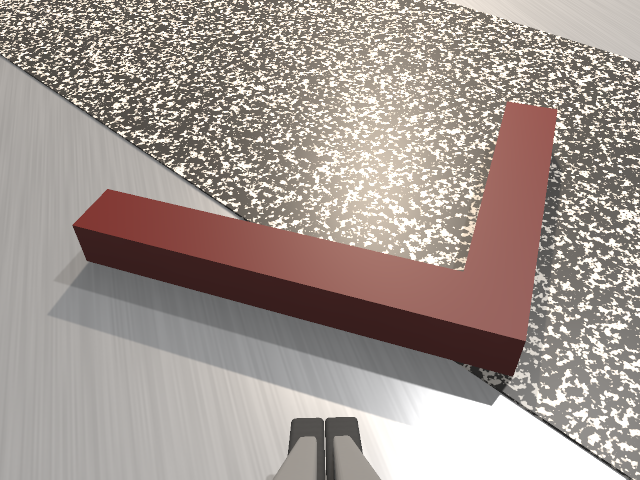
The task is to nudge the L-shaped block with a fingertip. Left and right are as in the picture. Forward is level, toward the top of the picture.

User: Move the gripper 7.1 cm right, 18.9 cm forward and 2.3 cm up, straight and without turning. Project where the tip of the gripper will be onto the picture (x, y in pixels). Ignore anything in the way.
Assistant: (481, 17)

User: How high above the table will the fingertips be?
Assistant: 3.2 cm

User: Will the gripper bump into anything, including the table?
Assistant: Yes

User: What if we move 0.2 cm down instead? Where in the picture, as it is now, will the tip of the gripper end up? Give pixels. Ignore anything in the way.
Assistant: (325, 444)

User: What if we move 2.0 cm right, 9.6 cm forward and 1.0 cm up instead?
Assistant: (379, 168)
